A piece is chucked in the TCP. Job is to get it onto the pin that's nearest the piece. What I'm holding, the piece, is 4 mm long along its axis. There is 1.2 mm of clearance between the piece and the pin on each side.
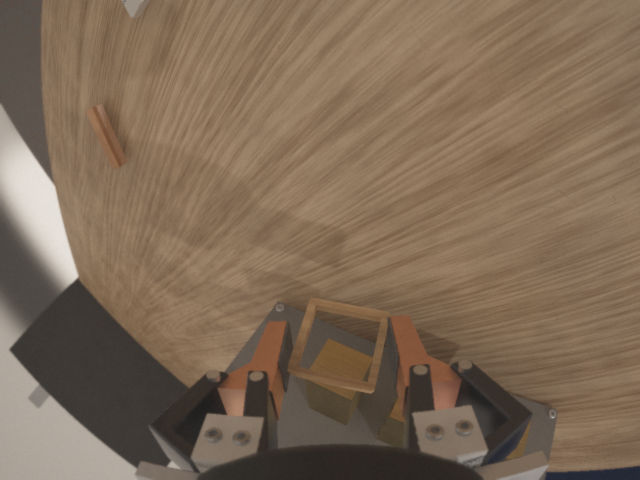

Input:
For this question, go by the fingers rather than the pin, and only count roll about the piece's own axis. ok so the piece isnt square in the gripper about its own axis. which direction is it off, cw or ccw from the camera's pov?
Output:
cw
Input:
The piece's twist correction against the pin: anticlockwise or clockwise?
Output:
The twist correction is clockwise.
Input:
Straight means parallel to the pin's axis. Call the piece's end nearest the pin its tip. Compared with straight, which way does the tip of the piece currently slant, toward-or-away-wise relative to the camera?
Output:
Away from the camera
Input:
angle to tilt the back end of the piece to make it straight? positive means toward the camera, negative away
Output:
-6°
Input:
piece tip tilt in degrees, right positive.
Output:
3
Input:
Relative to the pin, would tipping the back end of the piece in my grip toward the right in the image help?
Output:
Yes
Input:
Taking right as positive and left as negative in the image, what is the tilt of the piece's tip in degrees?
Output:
3°
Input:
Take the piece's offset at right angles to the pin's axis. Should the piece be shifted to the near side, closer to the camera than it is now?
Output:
No
